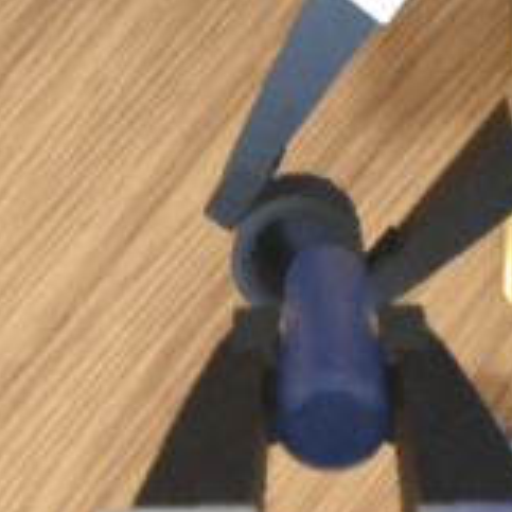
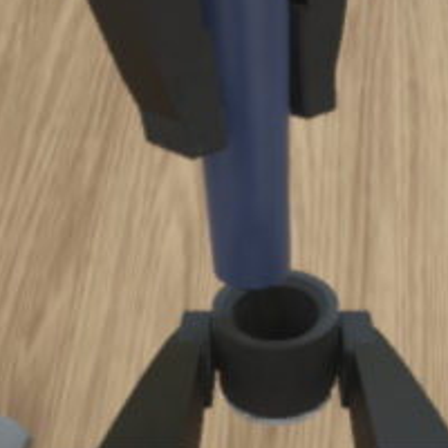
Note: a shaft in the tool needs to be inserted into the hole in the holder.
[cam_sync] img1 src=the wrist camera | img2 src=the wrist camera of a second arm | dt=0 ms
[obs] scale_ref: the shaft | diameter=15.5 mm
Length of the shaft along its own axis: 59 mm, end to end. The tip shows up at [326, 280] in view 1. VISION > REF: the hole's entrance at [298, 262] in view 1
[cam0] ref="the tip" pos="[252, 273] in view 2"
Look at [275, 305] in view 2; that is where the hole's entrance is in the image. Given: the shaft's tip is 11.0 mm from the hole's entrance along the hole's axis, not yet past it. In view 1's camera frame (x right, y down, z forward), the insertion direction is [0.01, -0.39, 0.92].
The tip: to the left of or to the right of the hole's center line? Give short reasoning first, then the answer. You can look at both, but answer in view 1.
Tip at [326, 280], hole at [298, 262]
Gap along the axis ≈ 11.0 mm
Pushed straight in, it lands at [325, 262]
Its miss has a component of 27.1 px to the right
Scale that way ≈ 4.93 px/mm
Offset = 27.1 / 4.93 = 5.5 mm
So: right

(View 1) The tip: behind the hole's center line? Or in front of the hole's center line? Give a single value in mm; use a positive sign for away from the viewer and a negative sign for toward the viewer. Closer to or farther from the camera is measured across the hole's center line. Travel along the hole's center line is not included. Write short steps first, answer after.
View 1: tip at [326, 280], hole at [298, 262]
View 2: tip at [252, 273], hole at [275, 305]
Let g be the gap along the axis, d the offset away from view 1's camera, and s the offset to the right in view 1
s ≈ 5.5 mm
In view 1 it looks 3.1 mm out along the axis: 0.31 g + 0.95 d - 0.04 s = 3.1
In view 2 it looks 6.5 mm out along the axis: 0.78 g + 0.5 d - 0.37 s = 6.5
Solving: g = 11.0 mm, d = -0.1 mm
So: -0.1

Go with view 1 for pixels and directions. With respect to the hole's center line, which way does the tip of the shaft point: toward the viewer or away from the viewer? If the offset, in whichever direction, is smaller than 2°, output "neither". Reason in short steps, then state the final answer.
If it were straight, the shaft would be seen about 19° from end-on
It's seen about 20° from end-on
Its tail end leans 20 - 19 = 1° away from the viewer, so its tip points toward the viewer
So: neither
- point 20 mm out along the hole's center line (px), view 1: [296, 296]
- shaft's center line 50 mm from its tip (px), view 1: [331, 399]
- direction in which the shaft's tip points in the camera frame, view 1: [0.01, -0.40, 0.92]
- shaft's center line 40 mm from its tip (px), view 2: [240, 67]
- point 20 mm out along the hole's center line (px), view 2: [273, 224]
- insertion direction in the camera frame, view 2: [0.03, 0.75, 0.66]
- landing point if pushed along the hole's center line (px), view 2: [254, 315]
